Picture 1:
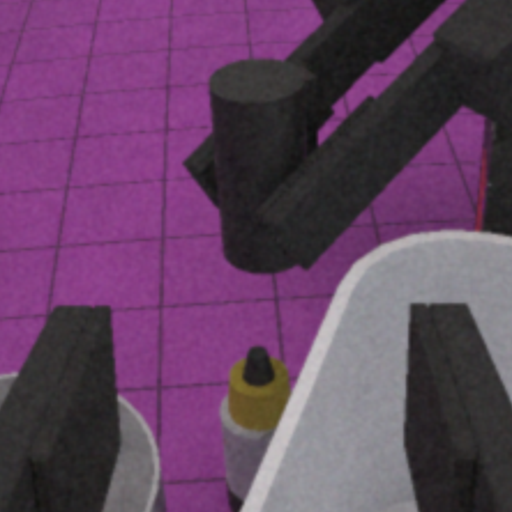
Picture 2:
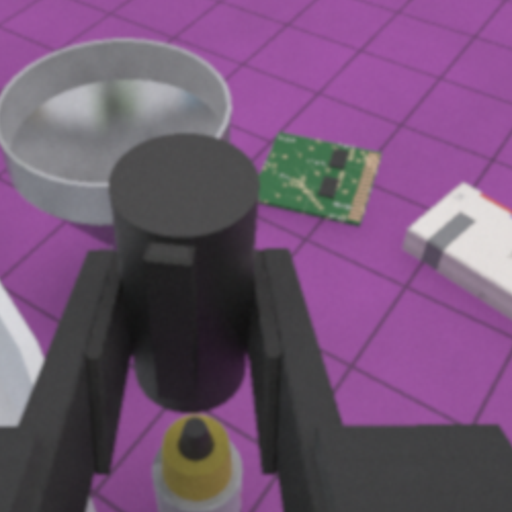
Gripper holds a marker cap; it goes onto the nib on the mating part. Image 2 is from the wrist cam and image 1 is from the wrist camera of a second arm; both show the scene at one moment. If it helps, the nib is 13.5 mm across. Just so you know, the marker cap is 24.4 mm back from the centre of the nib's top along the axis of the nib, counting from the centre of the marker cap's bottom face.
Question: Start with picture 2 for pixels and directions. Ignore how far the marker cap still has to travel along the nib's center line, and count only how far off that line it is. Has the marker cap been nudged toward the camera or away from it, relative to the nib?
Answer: Toward it
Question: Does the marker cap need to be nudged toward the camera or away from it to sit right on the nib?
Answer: Away from it
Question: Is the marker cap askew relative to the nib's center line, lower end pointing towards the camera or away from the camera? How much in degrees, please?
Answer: 0°
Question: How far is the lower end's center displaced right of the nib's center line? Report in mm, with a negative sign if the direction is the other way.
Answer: -0.2
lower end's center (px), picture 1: [266, 248]
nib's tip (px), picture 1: [257, 352]
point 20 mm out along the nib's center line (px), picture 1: [252, 274]
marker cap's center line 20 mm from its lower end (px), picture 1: [261, 158]
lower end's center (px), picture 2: [190, 365]
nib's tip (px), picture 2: [195, 427]
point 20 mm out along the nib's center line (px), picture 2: [191, 363]
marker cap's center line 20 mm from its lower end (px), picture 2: [187, 276]
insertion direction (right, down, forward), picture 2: [0.02, 0.62, 0.78]
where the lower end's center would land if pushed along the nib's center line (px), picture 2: [194, 444]
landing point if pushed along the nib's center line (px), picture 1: [270, 345]
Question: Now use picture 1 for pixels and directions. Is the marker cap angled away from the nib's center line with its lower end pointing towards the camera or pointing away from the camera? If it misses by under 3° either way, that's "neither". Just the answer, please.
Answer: neither
